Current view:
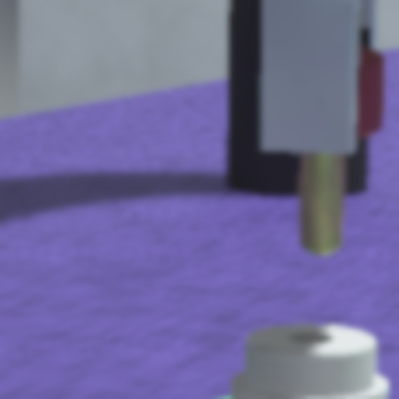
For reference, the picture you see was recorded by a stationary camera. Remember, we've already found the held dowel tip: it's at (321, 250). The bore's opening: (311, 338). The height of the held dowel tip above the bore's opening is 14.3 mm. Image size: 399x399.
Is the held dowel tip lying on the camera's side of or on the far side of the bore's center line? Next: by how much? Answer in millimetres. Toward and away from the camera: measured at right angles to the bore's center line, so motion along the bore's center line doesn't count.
Unclear from this view: somewhere between 5 mm to the camera's side and 6 mm to the far side. I'd look again from closer, or from another side.
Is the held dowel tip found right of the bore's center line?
Yes
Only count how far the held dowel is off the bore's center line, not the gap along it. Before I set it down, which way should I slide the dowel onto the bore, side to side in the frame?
Left
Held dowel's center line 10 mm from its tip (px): (322, 185)
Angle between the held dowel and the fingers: 6°
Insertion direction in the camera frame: [-0.04, 0.96, 0.27]
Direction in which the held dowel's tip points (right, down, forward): [-0.04, 0.93, 0.37]
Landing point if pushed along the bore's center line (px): (318, 343)
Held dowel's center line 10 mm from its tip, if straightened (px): (322, 184)
